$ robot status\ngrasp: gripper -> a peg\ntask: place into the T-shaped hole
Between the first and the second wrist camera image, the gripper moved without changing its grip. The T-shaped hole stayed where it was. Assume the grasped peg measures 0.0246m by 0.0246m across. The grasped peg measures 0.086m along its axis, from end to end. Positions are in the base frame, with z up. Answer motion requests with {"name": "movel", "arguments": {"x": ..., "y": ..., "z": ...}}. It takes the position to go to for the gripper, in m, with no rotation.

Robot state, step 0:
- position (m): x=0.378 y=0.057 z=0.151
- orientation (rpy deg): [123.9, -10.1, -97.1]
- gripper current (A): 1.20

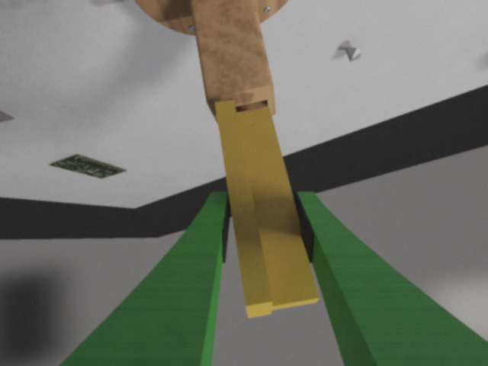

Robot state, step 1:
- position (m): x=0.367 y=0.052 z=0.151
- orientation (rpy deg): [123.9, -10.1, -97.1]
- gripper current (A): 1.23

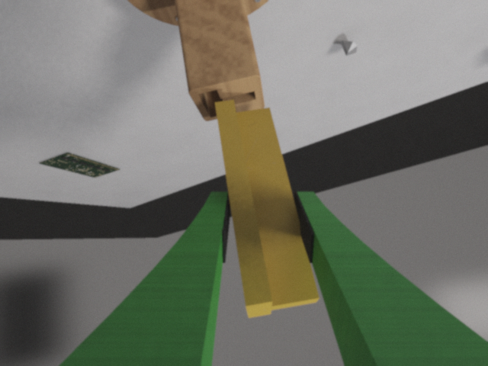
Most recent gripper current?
1.23 A
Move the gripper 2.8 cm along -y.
{"name": "movel", "arguments": {"x": 0.367, "y": 0.024, "z": 0.151}}
